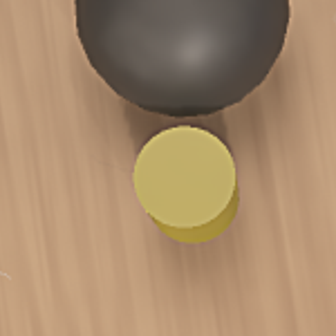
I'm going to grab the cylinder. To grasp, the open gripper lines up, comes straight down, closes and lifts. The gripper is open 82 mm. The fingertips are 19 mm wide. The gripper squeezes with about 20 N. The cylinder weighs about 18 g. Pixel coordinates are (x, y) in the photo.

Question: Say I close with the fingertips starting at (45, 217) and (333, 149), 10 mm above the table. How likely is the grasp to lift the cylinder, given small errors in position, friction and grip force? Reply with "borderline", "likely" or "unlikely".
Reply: likely
